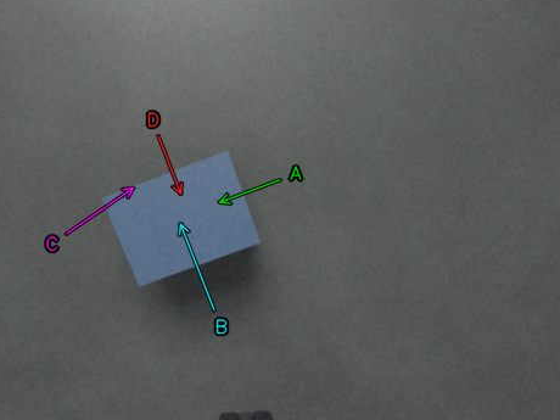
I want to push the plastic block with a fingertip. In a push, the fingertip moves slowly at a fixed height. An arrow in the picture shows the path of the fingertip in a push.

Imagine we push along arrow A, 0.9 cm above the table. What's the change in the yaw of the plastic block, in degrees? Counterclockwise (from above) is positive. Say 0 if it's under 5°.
0
